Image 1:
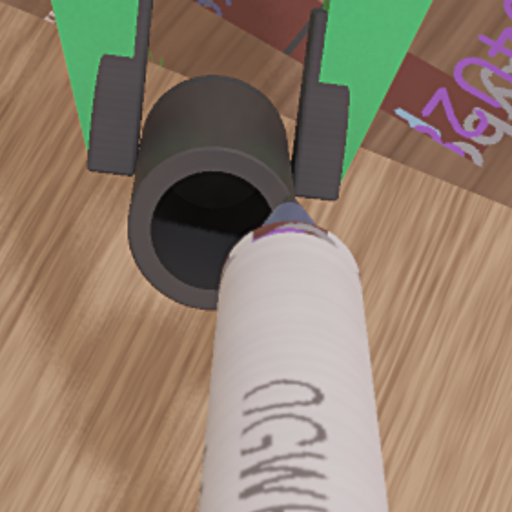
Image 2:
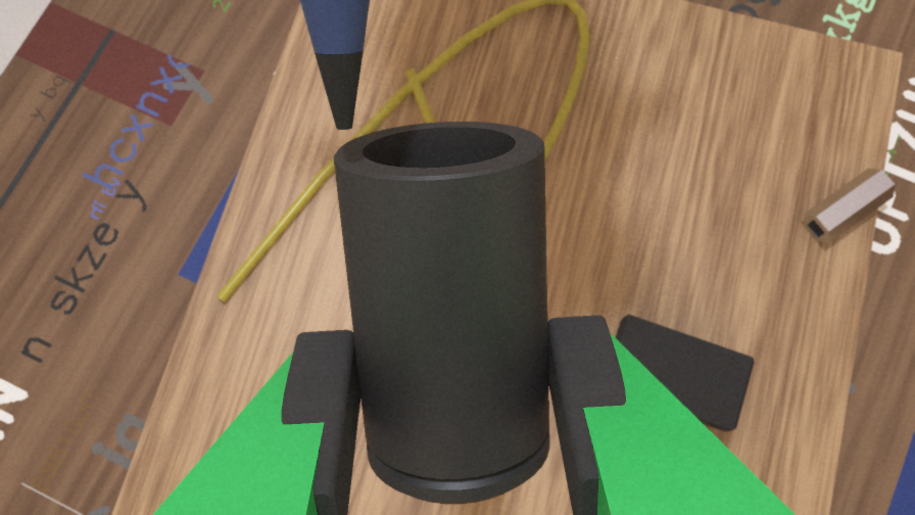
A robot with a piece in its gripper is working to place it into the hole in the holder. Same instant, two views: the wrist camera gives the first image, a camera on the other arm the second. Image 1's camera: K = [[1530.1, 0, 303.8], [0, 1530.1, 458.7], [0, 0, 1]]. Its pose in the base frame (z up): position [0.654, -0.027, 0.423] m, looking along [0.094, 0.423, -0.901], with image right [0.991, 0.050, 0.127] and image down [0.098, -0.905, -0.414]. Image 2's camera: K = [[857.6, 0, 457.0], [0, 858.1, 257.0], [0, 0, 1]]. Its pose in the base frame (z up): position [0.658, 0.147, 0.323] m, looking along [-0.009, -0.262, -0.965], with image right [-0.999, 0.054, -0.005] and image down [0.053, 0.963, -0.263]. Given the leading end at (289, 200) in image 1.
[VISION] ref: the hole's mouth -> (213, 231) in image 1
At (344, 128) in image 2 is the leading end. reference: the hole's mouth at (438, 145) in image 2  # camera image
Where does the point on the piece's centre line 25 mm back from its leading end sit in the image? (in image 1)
(290, 259)
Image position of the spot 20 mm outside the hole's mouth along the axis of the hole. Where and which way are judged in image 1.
(212, 278)
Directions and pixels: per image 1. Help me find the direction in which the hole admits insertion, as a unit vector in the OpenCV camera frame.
[-0.05, -0.47, 0.88]
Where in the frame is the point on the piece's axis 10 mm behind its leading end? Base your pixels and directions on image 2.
(338, 39)
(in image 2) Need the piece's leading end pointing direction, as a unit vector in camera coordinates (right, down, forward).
[0.02, 0.93, 0.37]
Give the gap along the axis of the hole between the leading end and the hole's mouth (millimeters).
5 mm
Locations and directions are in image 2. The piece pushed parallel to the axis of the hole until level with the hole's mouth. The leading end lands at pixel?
(348, 168)
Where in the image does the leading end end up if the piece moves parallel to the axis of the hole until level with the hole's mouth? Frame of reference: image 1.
(288, 190)
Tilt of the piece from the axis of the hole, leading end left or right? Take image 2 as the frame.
left
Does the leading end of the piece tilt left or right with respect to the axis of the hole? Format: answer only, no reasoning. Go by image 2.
left
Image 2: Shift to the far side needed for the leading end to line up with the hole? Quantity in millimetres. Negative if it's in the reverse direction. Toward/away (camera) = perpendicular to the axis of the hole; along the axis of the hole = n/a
7
